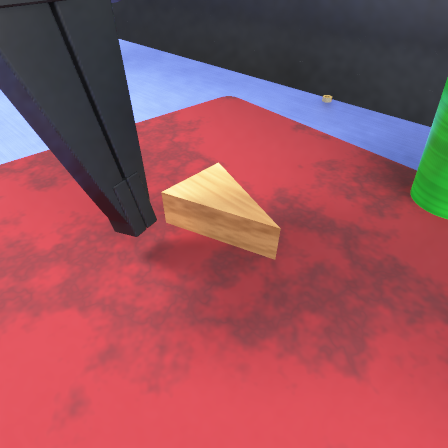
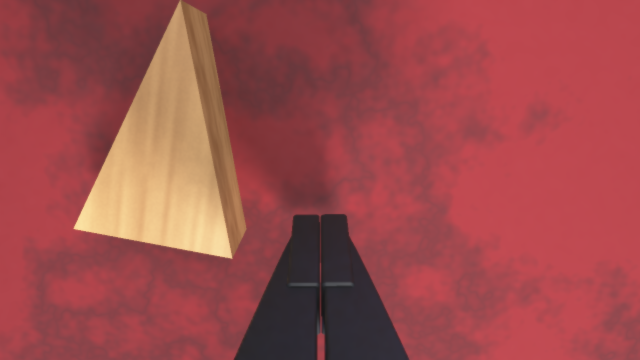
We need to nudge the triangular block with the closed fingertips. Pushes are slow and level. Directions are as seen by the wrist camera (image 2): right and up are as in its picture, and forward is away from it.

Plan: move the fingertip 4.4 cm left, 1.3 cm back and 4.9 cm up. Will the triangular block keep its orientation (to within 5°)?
No.

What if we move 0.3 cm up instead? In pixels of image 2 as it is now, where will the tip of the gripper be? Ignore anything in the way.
(320, 228)

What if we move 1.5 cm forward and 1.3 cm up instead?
(320, 192)
